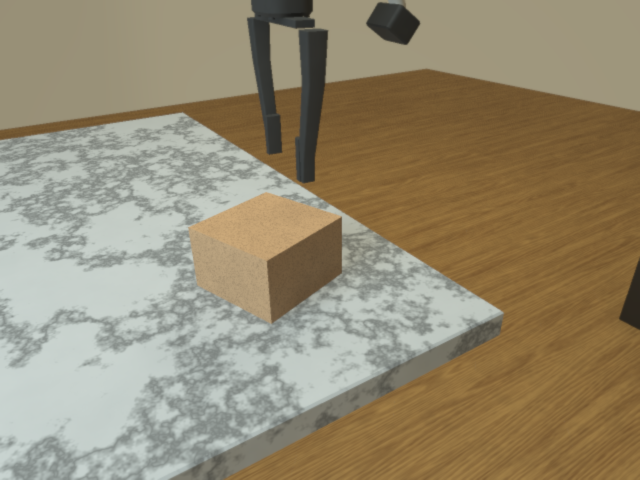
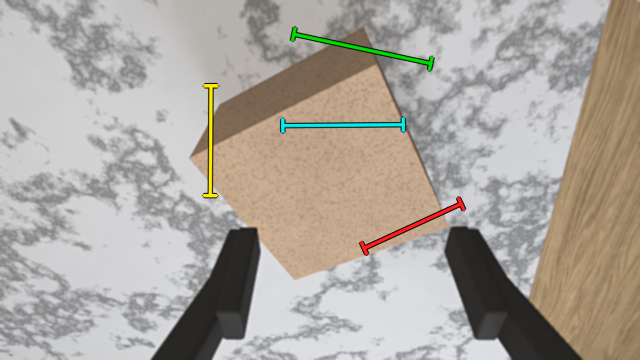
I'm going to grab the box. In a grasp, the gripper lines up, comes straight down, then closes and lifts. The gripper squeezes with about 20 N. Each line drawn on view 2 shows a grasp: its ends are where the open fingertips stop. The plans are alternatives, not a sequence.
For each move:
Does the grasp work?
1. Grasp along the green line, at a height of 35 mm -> No
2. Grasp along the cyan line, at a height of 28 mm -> No
